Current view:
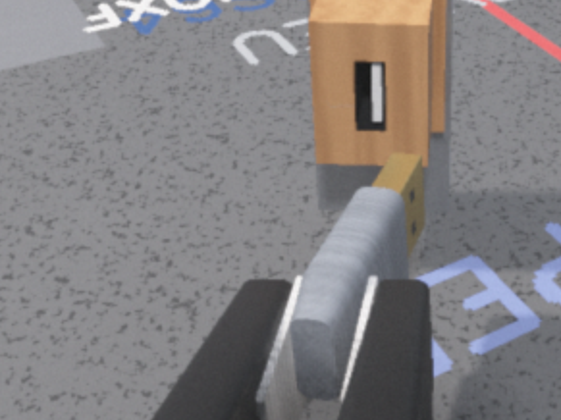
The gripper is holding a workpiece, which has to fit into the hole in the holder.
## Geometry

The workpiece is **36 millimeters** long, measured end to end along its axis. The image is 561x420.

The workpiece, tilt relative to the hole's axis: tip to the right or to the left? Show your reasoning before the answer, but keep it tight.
Tip at [409, 188]
30 mm back along its center line: [335, 322]
If it were straight, that would be at [390, 339]
The difference has a component of 57.4 px to the left
At about 8.5 px/mm, that's 57.4 / 8.5 = 6.8 mm
Its rear end leans asin(6.8 / 30) = 13° that way, so its tip points to the right
Answer: Right
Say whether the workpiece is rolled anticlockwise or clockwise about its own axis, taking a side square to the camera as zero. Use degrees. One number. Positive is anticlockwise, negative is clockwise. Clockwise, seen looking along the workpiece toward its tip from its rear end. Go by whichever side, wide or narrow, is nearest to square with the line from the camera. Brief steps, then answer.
Across its tip, its midline runs from [394, 187] to [424, 190]
Square to the camera, that would run from [395, 181] to [422, 196]
So it's rolled about 27° anticlockwise
Answer: 27
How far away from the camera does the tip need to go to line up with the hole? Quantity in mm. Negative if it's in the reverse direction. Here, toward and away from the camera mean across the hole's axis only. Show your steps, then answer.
Tip at [409, 188], hole at [370, 96]
Gap along the axis ≈ 10.6 mm
Pushed straight in, it lands at [414, 148]
Its miss has a component of 44.0 px further from the camera
Scale that way ≈ 5.53 px/mm
Offset = 44.0 / 5.53 = 8.0 mm
Answer: -8.0
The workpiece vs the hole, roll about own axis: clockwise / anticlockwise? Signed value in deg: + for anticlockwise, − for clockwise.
3
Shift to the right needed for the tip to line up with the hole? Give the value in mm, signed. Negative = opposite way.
-7.9
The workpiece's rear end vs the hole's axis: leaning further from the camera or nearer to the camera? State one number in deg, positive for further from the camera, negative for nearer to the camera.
-1
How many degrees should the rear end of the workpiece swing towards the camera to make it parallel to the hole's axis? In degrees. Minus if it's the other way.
-1
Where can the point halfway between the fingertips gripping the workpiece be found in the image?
[341, 321]
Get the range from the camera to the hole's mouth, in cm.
15.2 cm
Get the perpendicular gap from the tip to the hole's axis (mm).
11.2 mm
